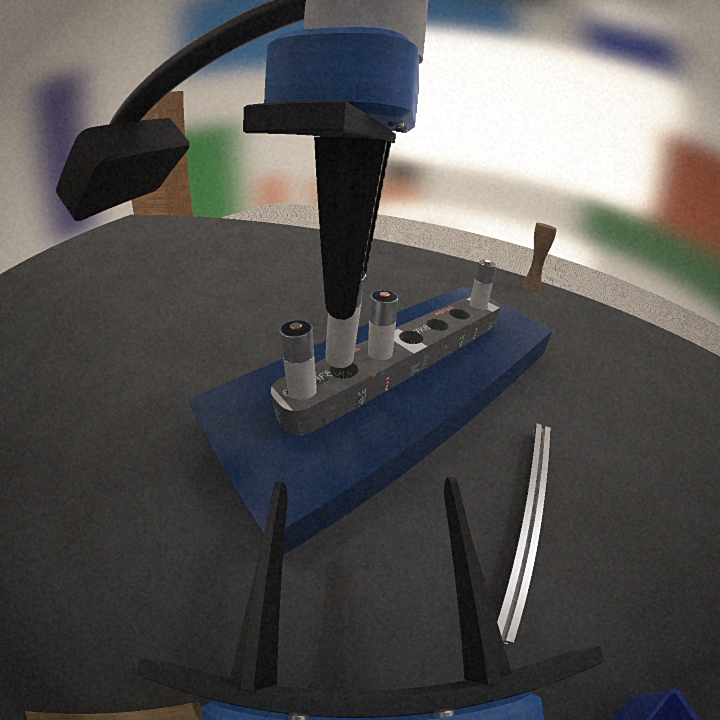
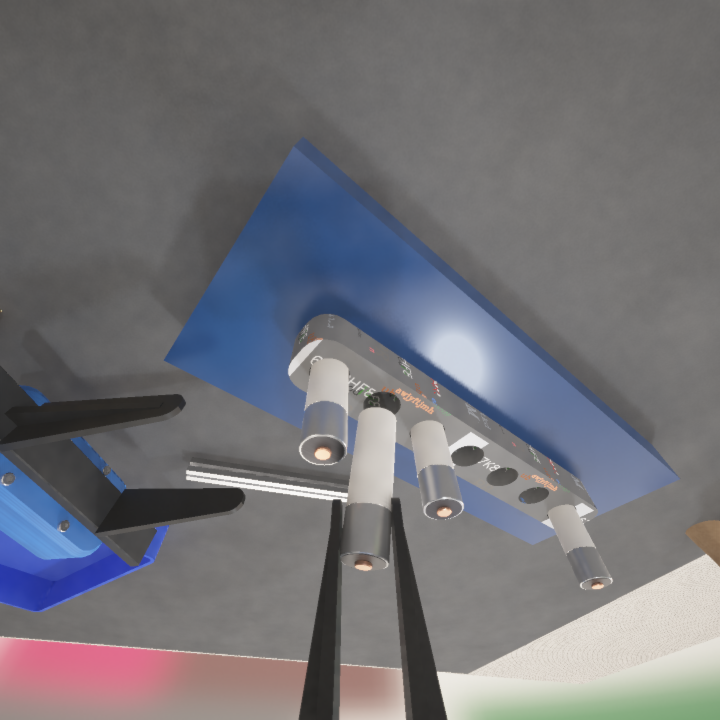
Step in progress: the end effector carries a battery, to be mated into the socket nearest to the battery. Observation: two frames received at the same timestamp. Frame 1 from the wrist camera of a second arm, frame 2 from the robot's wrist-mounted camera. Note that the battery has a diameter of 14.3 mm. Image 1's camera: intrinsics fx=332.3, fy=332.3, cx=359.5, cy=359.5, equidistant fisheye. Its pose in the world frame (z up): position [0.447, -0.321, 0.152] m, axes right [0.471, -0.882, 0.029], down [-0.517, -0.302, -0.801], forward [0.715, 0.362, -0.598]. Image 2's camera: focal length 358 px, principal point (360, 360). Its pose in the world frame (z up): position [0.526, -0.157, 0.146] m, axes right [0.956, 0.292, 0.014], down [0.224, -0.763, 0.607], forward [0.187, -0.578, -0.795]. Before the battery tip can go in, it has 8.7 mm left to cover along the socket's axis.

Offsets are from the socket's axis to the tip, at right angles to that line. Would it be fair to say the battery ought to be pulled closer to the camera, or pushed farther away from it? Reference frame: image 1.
pushed

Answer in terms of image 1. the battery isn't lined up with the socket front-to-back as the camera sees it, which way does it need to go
back, away from the camera

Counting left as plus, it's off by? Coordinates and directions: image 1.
2.3 mm

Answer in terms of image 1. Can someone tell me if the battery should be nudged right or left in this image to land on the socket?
It should be nudged right.

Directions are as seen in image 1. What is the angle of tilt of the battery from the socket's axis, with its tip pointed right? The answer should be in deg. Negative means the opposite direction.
-5

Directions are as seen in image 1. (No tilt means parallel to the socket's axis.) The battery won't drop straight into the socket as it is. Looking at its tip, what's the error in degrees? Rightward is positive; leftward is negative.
-5°

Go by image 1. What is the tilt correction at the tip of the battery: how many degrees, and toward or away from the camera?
9° toward the camera

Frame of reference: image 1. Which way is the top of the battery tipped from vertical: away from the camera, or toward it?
toward
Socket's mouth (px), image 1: (343, 369)
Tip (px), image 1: (339, 358)
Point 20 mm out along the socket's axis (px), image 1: (343, 337)
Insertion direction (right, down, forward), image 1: [-0.03, 0.80, 0.60]
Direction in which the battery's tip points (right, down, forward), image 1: [-0.11, 0.70, 0.70]
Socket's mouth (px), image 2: (381, 405)
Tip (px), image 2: (377, 418)
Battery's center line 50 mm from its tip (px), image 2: (363, 562)
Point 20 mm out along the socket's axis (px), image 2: (385, 445)
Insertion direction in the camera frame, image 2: [-0.01, -0.61, 0.79]
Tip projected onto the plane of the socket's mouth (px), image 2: (376, 402)
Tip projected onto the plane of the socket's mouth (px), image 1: (339, 371)

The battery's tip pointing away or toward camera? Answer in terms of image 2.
toward

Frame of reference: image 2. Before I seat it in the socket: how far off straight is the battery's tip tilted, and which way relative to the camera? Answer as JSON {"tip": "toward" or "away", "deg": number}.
{"tip": "toward", "deg": 6}

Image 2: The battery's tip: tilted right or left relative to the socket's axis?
Right

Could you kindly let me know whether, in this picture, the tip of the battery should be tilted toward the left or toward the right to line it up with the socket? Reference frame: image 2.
The tip should be tilted toward the left.
